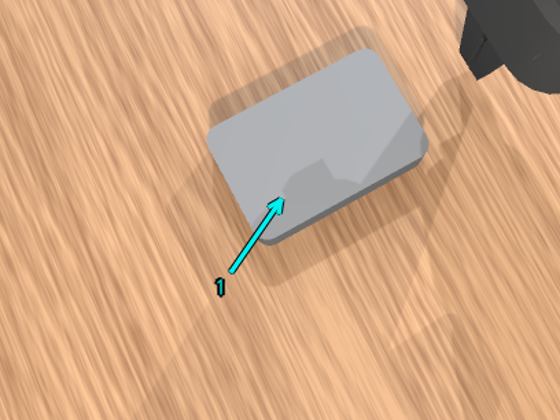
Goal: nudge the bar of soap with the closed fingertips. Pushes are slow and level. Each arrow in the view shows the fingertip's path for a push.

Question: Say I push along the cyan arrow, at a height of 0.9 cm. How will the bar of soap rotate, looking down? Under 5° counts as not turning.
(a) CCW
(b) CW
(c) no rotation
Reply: c
